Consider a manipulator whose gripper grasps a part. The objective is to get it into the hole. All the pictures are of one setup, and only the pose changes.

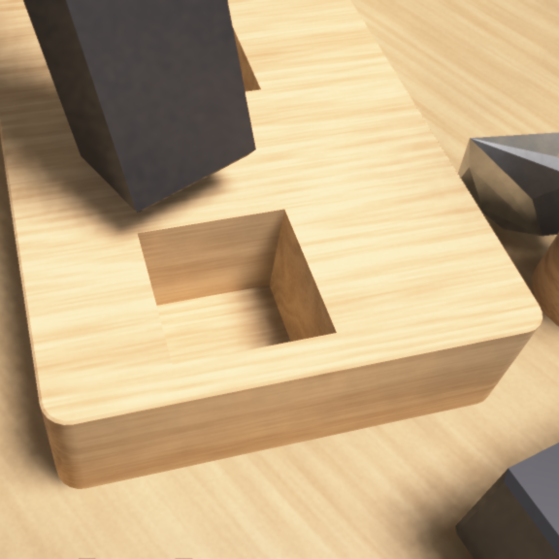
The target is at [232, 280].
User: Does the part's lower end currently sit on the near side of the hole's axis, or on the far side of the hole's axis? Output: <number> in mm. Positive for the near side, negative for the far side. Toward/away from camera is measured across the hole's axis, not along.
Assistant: -21.6
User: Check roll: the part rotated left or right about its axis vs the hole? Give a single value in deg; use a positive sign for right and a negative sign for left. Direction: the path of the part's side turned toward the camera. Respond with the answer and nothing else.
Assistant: 17.1
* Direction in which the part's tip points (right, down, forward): [0.22, 0.72, 0.66]

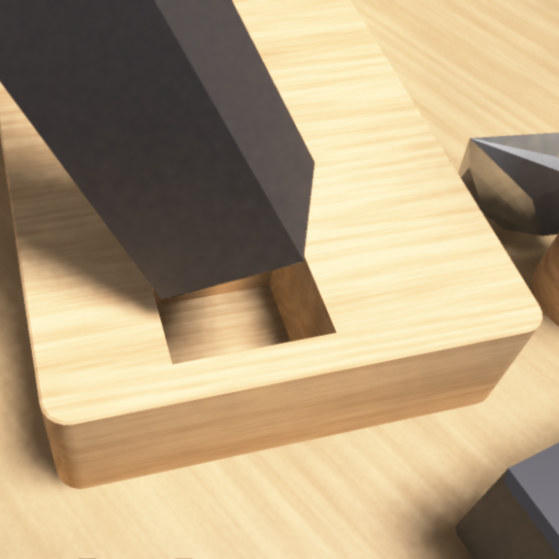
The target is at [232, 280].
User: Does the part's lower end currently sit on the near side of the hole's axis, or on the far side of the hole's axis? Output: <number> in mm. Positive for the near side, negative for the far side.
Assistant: -2.1
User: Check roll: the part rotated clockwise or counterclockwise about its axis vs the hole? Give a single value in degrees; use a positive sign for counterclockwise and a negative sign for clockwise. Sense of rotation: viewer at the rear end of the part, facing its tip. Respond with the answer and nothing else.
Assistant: -22.1
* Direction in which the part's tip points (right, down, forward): [0.48, 0.68, 0.54]

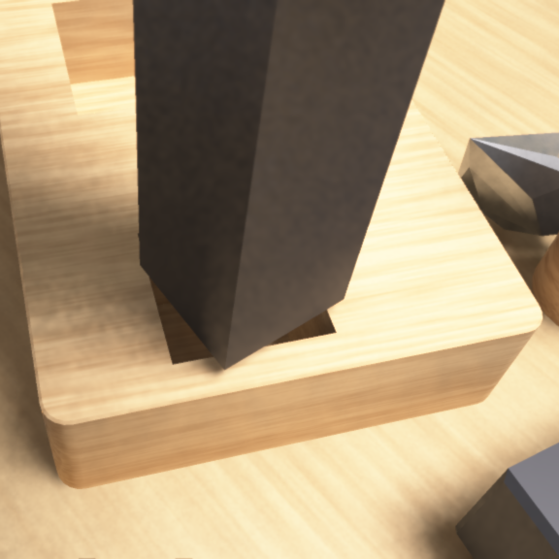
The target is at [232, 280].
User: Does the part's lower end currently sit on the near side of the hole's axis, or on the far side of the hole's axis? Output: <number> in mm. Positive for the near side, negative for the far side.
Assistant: 2.1
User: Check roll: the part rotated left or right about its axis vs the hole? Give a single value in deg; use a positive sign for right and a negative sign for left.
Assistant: 20.7
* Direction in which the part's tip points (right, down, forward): [-0.03, 0.59, 0.80]

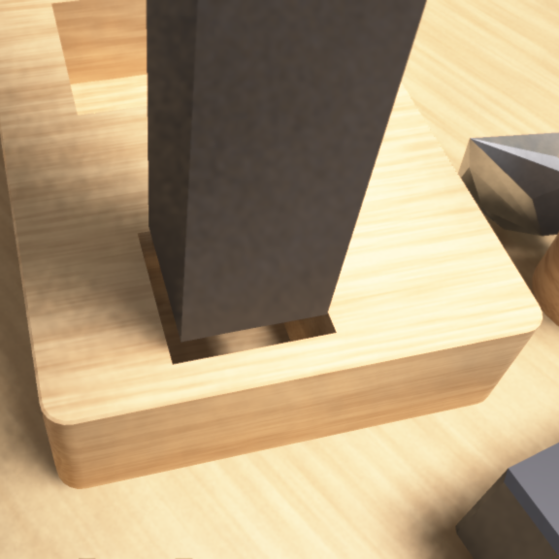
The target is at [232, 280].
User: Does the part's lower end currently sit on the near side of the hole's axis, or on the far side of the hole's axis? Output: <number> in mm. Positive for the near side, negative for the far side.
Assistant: 0.0
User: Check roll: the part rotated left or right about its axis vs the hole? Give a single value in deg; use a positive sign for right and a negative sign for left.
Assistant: 0.0
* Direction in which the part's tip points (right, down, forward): [-0.03, 0.59, 0.80]

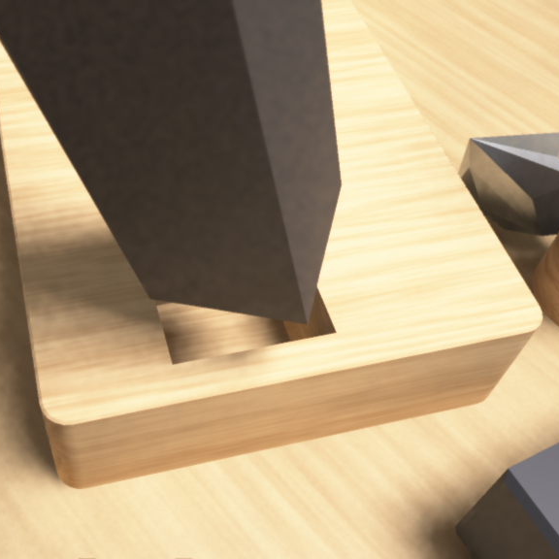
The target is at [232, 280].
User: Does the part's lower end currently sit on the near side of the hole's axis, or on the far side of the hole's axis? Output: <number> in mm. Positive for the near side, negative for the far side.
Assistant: 3.1
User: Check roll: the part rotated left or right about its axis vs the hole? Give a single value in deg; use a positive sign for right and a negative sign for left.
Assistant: -31.2
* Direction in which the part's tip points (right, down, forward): [0.24, 0.49, 0.84]

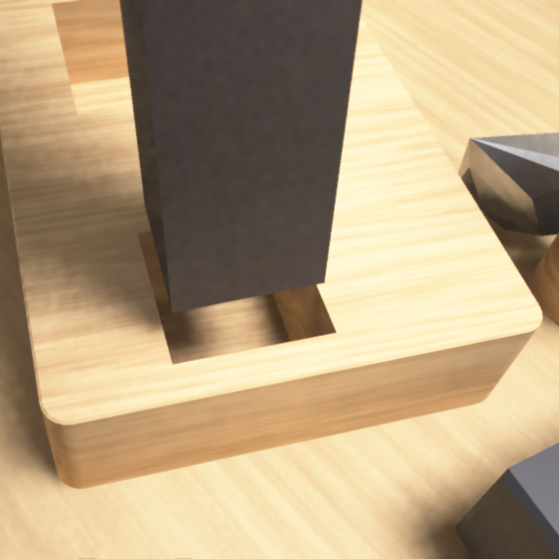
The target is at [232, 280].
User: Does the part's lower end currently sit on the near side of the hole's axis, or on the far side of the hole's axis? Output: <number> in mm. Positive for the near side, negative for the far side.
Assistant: -1.6
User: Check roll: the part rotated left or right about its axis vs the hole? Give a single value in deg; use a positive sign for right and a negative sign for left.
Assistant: -1.7
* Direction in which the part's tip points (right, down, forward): [0.05, 0.65, 0.76]
